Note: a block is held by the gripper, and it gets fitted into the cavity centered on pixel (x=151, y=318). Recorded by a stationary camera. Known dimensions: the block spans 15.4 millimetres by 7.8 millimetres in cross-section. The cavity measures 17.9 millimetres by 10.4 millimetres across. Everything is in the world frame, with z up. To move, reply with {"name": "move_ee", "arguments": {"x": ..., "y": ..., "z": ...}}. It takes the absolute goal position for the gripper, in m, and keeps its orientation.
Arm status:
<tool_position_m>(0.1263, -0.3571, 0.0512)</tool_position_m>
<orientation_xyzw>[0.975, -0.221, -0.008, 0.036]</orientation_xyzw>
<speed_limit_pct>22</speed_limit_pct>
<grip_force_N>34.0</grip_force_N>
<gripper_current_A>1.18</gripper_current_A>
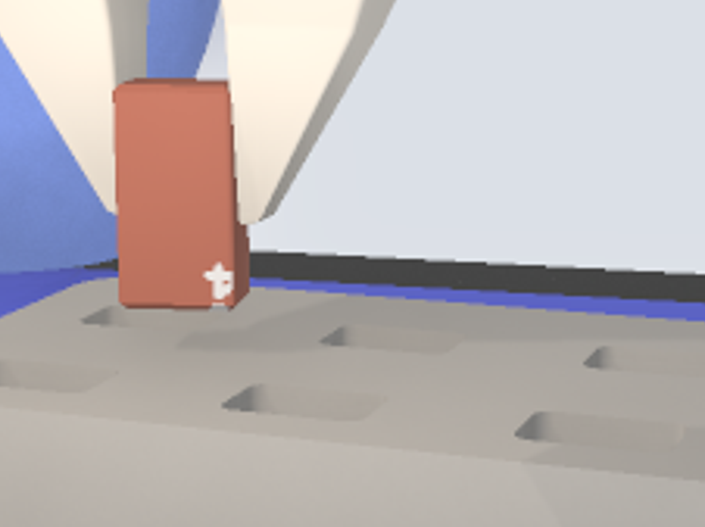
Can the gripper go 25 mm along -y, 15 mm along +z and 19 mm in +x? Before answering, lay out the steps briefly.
Now at (0.1263, -0.3571, 0.0512)
Move by (0.0190, -0.0250, 0.0150)
x: 0.1263 + 0.0190 = 0.1453
y: -0.3571 - 0.0250 = -0.3821
z: 0.0512 + 0.0150 = 0.0662
Final answer: {"name": "move_ee", "arguments": {"x": 0.1453, "y": -0.3821, "z": 0.0662}}
